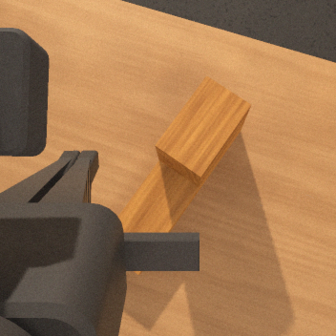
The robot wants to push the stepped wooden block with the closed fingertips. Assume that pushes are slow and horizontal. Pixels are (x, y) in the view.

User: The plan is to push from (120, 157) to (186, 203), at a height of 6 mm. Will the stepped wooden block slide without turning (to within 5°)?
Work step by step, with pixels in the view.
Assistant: In the view, it goes mostly right.
The center of mass is at (188, 158). Projected to the push's height, it's at (188, 164).
The push's line passes below the center of mass.
Pushing right, below the center of mass, turns it counterclockwise.
Answer: No
